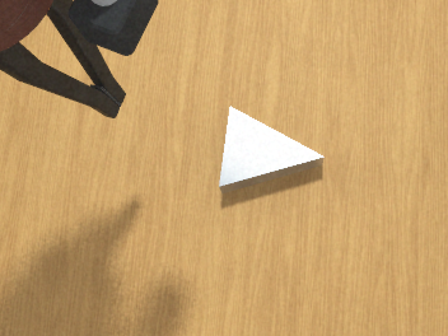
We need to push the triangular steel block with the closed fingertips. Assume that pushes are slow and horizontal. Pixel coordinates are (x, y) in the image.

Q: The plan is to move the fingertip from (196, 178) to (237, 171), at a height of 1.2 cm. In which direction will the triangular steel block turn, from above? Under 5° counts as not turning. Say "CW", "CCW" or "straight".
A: CCW
